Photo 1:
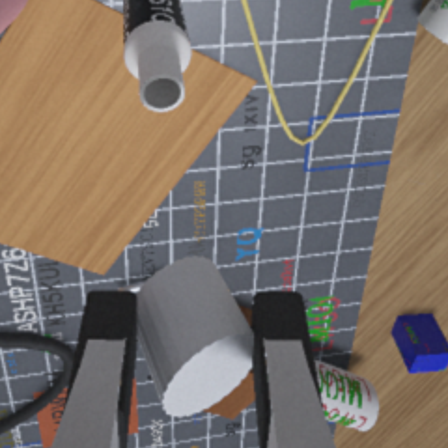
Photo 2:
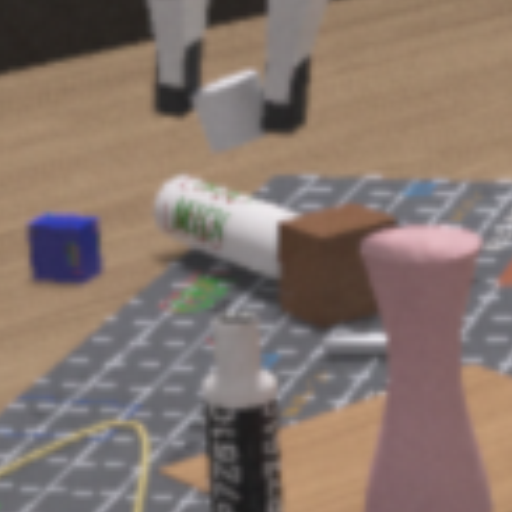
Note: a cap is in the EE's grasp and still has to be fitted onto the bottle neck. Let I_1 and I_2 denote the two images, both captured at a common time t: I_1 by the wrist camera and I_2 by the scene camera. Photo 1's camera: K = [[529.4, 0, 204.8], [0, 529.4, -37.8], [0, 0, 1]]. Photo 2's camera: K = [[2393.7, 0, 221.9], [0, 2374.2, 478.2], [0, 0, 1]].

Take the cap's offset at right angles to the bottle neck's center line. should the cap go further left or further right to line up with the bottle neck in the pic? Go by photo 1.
further right

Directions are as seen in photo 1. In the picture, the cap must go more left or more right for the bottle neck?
More right

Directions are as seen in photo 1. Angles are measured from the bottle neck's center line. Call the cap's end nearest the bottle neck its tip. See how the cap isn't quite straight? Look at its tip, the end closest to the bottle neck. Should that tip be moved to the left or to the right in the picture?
Right

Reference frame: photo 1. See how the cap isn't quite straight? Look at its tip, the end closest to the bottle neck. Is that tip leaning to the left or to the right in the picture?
Left

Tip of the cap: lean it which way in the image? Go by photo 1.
Right

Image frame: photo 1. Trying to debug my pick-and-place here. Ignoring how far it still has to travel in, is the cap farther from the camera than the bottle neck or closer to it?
Farther

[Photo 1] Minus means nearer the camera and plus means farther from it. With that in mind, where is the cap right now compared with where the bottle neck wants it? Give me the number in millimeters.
+13 mm
